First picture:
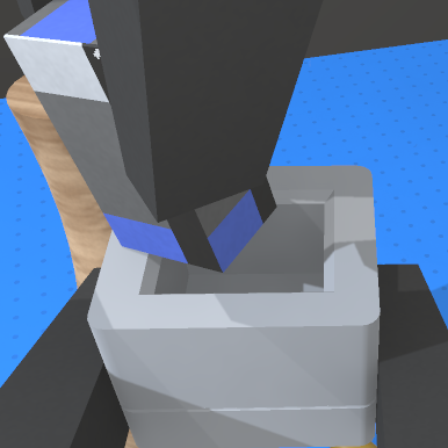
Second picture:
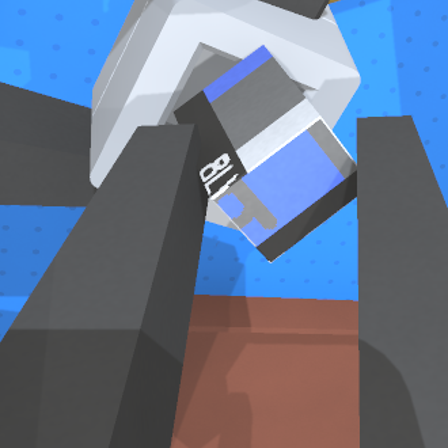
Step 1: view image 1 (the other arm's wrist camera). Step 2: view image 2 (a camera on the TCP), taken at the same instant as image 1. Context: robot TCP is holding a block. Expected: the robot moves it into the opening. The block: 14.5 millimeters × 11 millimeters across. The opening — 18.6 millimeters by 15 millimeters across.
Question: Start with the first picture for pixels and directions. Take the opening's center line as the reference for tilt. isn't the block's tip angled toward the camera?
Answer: yes
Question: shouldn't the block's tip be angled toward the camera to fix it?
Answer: no
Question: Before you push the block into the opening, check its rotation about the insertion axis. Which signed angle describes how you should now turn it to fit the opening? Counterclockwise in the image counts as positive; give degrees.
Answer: +29°
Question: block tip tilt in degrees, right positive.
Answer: 11
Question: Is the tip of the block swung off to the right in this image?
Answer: Yes.
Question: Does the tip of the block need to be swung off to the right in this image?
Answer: No.
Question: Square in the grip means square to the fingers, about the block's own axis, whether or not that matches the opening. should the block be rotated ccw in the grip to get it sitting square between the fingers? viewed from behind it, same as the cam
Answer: no
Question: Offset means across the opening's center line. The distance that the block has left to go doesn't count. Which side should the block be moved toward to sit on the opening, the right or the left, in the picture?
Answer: right
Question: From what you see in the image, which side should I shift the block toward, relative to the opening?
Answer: The right
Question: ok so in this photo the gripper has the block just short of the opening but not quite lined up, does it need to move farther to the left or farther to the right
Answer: farther to the right
